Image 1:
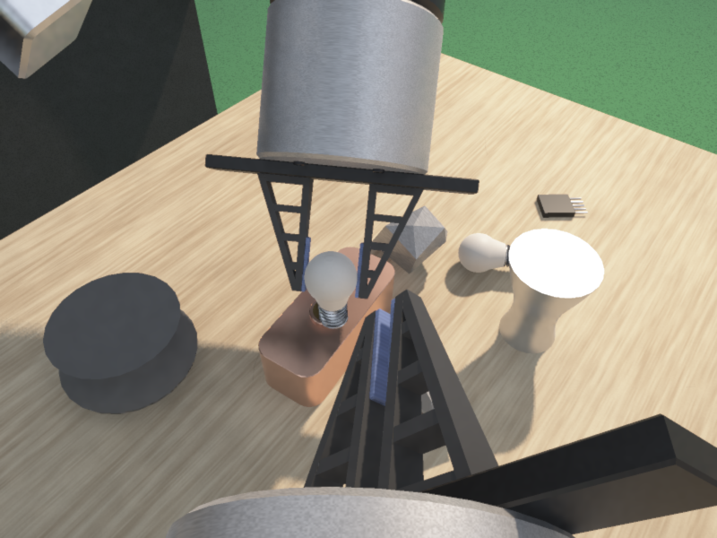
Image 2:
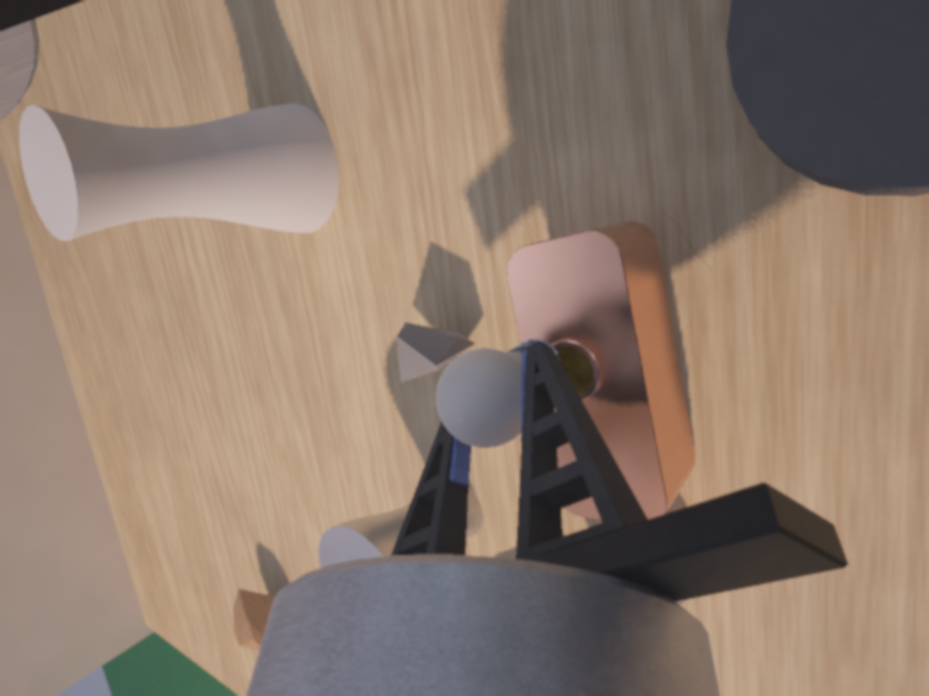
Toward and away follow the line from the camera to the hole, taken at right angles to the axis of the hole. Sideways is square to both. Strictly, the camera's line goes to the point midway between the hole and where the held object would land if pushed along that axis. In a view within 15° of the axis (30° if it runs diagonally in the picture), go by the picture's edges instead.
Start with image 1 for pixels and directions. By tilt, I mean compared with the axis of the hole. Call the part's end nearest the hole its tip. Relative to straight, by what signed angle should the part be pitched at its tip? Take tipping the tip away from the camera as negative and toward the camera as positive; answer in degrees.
-2.5°
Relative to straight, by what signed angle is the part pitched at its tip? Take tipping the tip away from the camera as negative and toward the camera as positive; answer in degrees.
+2.5°
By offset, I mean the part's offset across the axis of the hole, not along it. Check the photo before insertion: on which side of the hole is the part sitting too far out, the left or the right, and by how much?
The right, 3 mm
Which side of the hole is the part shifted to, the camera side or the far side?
The camera side, 8 mm.
